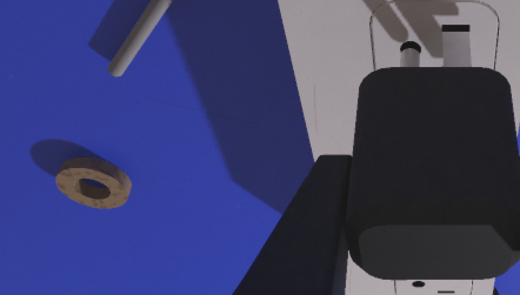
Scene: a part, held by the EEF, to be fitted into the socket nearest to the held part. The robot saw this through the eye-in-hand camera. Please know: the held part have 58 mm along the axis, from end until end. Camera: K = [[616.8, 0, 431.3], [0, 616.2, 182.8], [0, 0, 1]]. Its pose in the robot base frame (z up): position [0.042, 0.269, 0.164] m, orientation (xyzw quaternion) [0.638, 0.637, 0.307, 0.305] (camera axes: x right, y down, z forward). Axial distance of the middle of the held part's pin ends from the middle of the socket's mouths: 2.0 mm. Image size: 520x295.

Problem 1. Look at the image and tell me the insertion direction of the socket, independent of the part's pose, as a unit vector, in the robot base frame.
[0.00, 0.00, -1.00]

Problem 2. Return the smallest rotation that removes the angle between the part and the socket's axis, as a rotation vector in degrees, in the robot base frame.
[0, 0, 0]

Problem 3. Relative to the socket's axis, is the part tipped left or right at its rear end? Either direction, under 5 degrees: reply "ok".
ok

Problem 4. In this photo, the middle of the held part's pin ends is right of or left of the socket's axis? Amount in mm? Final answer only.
0 mm

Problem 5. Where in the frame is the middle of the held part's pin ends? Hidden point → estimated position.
(434, 54)

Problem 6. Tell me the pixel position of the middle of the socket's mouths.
(434, 49)

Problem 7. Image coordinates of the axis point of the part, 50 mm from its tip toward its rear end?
(436, 220)

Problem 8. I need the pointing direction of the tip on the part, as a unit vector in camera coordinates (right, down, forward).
[-0.01, -0.78, 0.63]

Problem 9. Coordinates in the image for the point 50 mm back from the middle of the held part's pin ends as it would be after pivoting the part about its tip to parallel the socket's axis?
(435, 220)

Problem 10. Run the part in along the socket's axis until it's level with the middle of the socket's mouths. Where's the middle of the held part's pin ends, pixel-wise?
(434, 49)
